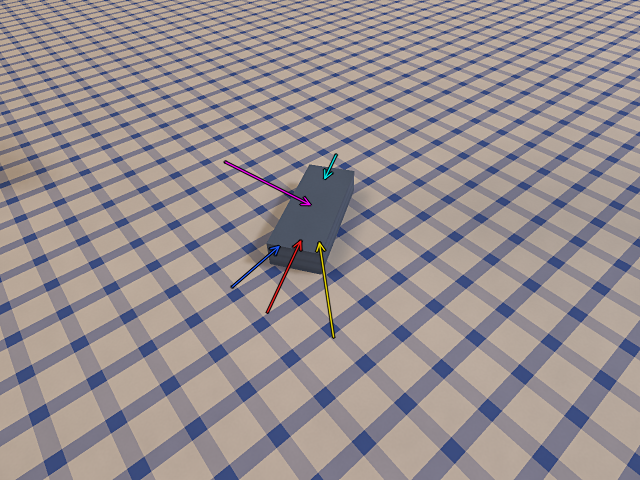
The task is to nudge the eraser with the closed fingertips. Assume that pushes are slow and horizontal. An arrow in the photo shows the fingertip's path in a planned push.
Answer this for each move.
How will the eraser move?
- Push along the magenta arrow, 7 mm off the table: It slides, and turns clockwise by about 30° (seen from above).
